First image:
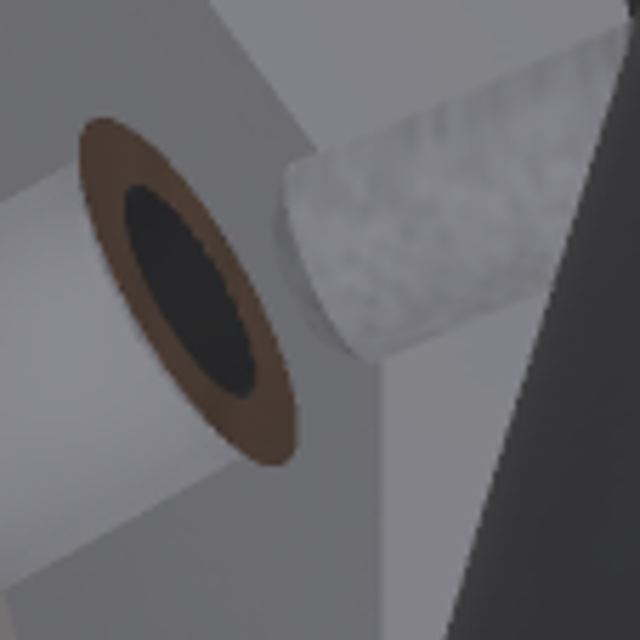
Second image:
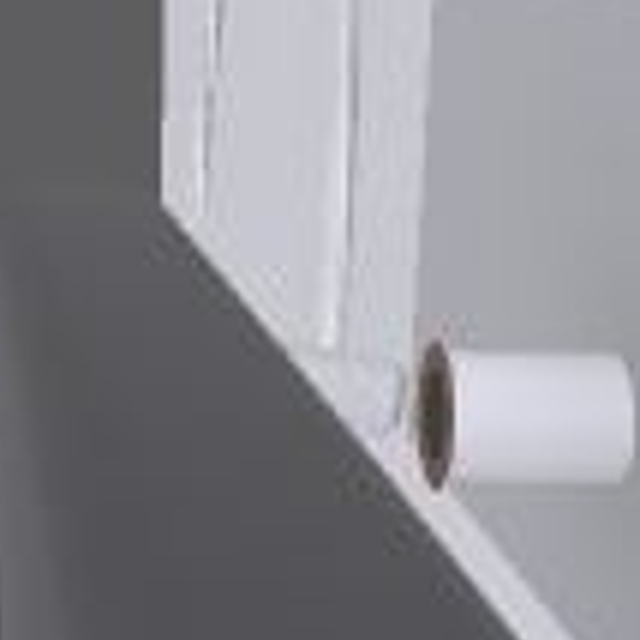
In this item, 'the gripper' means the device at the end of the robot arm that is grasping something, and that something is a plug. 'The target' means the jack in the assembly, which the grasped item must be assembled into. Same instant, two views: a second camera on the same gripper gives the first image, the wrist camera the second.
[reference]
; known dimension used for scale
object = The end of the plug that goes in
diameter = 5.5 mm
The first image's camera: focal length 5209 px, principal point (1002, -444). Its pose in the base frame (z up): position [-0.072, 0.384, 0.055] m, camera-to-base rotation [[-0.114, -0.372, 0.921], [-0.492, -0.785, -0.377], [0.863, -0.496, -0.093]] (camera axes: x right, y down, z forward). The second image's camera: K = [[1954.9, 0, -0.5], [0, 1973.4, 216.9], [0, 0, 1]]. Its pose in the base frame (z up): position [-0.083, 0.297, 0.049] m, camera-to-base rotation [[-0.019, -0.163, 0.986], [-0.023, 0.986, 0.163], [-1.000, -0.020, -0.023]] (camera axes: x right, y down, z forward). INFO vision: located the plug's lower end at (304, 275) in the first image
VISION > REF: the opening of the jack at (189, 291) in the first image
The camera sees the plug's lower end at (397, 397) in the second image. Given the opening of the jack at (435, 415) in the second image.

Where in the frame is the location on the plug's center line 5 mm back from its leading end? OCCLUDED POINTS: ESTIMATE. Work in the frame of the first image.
(483, 199)
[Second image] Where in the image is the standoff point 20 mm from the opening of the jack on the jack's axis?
(138, 410)
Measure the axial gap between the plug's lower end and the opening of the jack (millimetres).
3
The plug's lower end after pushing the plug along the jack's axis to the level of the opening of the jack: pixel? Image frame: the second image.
(436, 397)
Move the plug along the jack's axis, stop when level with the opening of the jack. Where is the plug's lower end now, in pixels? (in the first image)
(215, 325)
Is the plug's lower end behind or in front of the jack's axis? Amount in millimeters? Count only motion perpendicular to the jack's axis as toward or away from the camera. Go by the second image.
0 mm
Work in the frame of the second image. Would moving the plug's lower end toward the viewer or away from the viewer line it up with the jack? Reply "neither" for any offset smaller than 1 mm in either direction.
neither
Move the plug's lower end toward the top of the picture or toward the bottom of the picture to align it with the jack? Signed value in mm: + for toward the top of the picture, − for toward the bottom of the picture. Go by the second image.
-1
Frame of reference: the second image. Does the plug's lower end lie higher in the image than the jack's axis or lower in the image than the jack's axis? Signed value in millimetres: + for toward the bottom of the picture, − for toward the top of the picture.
-1
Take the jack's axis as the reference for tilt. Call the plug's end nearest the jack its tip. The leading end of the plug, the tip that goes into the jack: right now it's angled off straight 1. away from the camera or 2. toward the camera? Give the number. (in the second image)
1
